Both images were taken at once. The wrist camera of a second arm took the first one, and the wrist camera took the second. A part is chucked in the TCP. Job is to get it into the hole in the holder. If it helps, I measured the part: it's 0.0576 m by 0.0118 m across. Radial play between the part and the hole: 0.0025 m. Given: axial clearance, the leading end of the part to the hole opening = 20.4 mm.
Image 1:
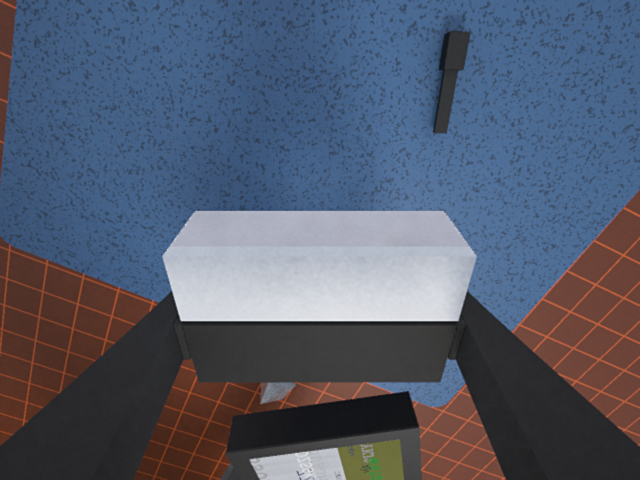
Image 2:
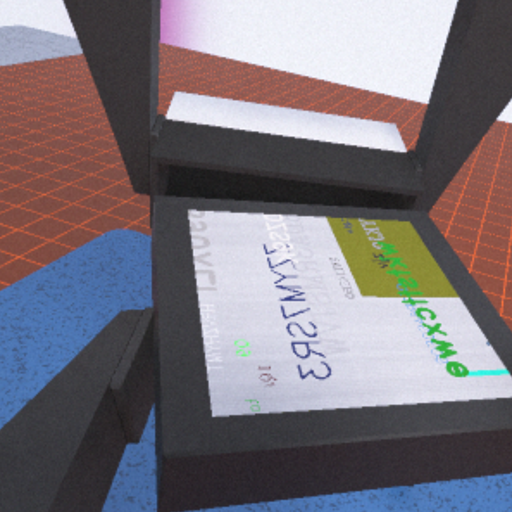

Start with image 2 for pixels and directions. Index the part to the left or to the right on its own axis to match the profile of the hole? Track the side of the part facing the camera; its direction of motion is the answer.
Left
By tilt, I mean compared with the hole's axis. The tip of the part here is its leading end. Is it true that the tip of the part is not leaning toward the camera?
No
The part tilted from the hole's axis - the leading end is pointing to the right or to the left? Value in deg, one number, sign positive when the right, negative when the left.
-10
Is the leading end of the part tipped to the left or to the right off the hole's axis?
Left
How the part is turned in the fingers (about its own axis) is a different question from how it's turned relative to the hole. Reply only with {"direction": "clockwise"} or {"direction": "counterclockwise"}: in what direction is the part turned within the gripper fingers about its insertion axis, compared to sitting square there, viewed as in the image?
{"direction": "clockwise"}
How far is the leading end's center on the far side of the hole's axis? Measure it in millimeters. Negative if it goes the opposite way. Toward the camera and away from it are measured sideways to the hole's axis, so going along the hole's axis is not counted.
-8.2
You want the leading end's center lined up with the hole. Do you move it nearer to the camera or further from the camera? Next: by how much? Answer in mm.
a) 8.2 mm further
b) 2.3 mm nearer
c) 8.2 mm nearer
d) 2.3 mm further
a
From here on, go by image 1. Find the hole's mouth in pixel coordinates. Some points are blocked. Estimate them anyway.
[319, 353]
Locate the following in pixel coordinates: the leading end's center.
[319, 420]
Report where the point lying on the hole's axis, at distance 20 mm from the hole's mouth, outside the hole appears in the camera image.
[319, 394]
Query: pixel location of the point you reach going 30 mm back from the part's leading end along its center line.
[334, 469]
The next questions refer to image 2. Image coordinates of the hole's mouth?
[287, 209]
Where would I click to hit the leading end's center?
[295, 227]
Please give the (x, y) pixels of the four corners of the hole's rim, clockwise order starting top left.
[157, 162], [416, 195], [399, 250], [156, 223]
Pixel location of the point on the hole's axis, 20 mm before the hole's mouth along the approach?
[289, 257]
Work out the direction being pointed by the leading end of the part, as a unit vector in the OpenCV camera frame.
[-0.25, -0.57, 0.78]
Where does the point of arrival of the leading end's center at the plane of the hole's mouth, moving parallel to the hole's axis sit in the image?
[292, 180]
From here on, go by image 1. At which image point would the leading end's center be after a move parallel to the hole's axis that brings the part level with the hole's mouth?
[319, 377]
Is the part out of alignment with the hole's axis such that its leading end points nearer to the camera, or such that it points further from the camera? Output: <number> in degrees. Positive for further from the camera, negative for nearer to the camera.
0
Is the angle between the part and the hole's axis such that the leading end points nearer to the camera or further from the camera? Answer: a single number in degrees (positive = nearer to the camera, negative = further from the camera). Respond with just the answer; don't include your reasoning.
0
